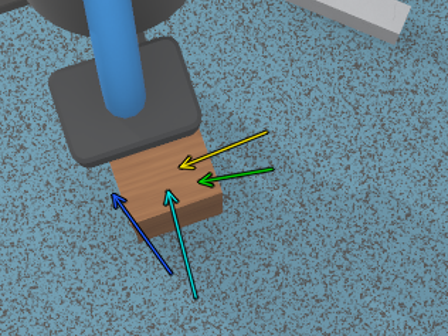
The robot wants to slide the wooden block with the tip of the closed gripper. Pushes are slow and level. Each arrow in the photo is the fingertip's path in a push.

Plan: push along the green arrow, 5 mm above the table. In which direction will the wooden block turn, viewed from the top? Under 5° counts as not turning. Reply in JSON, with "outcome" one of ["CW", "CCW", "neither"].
{"outcome": "neither"}
